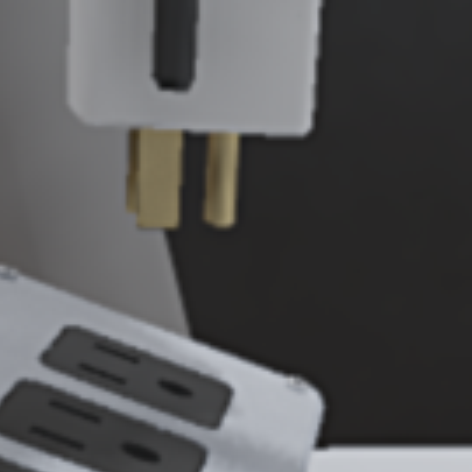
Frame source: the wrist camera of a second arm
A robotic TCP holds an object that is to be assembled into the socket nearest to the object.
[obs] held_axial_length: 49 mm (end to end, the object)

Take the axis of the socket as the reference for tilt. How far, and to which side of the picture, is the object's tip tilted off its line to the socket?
17° to the right

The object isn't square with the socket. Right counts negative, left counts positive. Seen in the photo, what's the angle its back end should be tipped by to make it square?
-17°

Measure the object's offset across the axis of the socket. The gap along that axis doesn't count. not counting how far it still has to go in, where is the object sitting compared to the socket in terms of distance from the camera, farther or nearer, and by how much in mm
farther, 10.9 mm

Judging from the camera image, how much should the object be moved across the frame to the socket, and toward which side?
2.0 mm toward the right

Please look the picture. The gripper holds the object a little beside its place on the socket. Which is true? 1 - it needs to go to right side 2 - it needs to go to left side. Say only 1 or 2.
1

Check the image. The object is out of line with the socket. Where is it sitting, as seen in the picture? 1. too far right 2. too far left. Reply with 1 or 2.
2
